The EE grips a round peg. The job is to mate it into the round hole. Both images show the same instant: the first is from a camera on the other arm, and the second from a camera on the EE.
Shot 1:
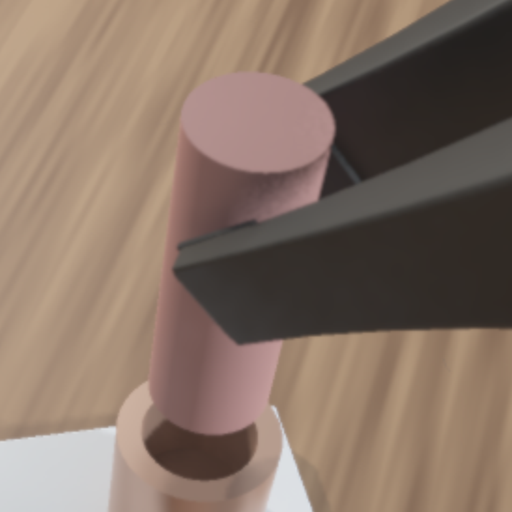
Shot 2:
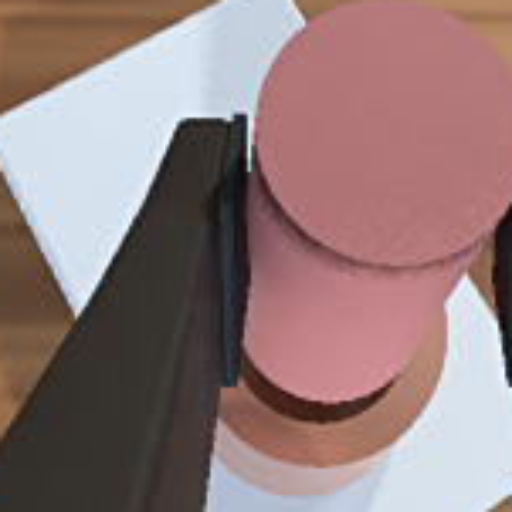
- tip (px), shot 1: (208, 386)
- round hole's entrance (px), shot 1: (199, 433)
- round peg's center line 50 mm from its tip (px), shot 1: (251, 153)
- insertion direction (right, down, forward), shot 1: [-0.03, 0.57, 0.82]
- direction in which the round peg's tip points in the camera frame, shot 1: [-0.02, 0.57, 0.82]
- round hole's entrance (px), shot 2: (319, 324)
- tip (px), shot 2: (330, 299)
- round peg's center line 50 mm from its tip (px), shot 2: (384, 149)
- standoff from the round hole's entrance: 12.9 mm
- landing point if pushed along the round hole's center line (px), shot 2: (320, 324)
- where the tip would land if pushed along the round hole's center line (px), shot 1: (199, 433)
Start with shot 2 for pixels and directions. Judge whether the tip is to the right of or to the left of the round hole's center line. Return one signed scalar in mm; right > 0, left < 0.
0.0
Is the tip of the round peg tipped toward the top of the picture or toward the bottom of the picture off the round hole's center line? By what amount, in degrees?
down, 0.2°
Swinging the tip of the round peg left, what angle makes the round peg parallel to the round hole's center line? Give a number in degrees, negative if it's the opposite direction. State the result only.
0.4
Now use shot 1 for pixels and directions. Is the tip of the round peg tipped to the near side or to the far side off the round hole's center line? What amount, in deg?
far side, 0.3°
